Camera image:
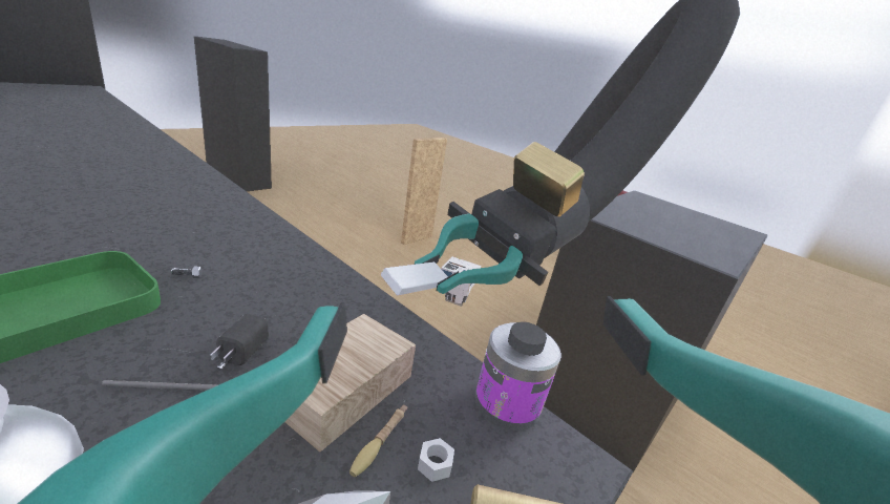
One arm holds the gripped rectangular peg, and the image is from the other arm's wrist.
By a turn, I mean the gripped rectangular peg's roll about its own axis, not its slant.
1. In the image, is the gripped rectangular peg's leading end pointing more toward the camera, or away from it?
toward
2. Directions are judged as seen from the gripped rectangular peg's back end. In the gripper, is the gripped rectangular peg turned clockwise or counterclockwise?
counterclockwise
